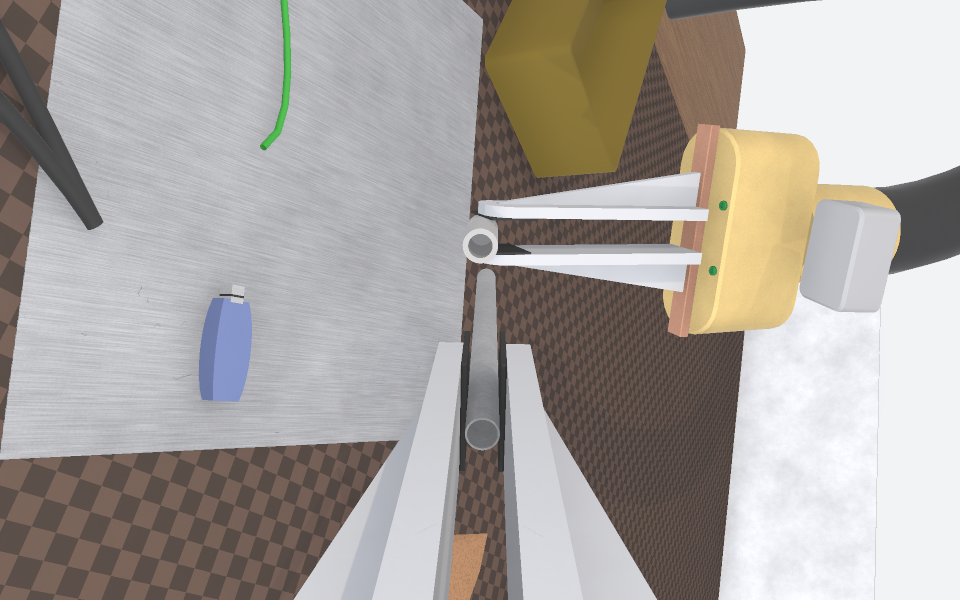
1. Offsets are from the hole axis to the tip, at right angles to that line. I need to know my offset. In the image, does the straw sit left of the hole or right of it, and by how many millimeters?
Right of it, 3.0 mm

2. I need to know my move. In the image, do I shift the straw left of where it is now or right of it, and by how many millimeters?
Left of it, 3.0 mm

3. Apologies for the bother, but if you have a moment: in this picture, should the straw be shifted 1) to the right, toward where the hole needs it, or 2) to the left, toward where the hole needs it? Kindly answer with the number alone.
2

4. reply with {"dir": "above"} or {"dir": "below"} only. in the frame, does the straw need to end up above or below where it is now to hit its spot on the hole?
{"dir": "above"}

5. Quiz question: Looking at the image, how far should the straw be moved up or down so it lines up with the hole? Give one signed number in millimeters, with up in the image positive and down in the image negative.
+2.6 mm
